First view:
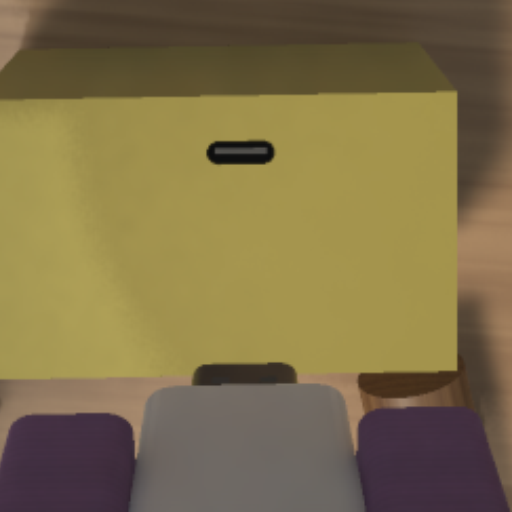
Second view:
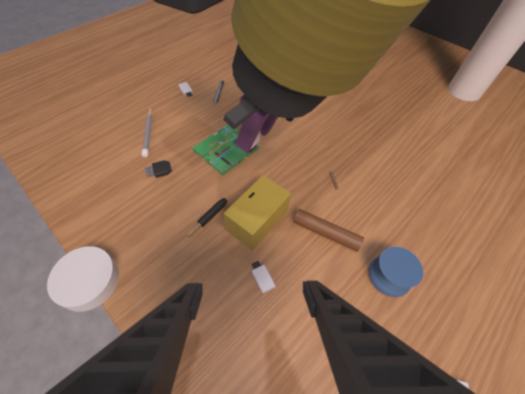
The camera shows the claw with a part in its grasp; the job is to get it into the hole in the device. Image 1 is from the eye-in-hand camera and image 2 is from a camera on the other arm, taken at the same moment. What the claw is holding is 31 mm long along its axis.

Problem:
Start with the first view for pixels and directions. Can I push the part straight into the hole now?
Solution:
Yes. It's lined up and straight, so slide it straight in.
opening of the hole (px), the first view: (240, 152)
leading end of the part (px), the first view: (244, 377)
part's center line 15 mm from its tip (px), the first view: (246, 472)
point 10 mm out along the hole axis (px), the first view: (241, 173)
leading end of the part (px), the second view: (252, 149)
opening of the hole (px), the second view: (251, 195)
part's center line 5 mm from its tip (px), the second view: (252, 145)
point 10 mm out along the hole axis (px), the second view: (251, 189)
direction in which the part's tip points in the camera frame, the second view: [-0.01, 0.56, 0.83]
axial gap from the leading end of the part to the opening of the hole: 68.0 mm
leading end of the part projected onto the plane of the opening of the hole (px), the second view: (251, 195)
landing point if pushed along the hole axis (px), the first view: (240, 153)
